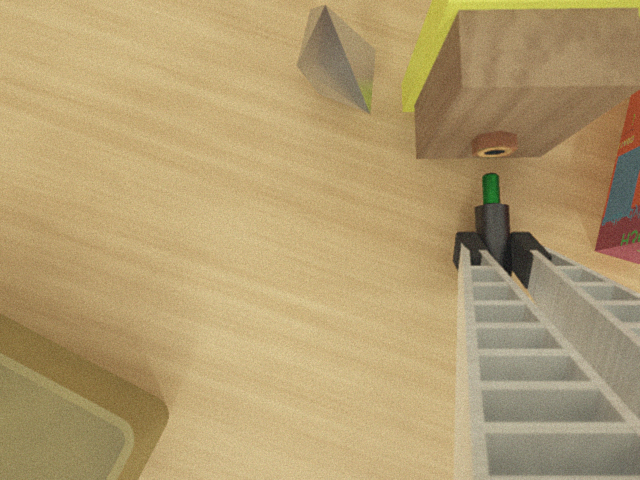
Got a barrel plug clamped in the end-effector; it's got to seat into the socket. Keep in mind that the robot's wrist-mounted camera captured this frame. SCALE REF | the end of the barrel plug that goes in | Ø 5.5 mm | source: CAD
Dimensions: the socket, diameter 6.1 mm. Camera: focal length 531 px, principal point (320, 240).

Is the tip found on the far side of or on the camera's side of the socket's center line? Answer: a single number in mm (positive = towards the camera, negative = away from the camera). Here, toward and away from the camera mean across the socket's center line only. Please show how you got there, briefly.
Tip at (490, 174), socket at (494, 152)
Gap along the axis ≈ 1.9 mm
Pushed straight in, it lands at (490, 168)
Its miss has a component of 15.7 px away from the camera
Scale that way ≈ 0.82 px/mm
Offset = 15.7 / 0.82 = 19.1 mm
Final answer: -19.1
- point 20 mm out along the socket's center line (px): (498, 218)
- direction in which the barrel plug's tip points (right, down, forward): [0.00, -0.99, 0.13]
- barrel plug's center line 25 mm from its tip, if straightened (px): (494, 249)
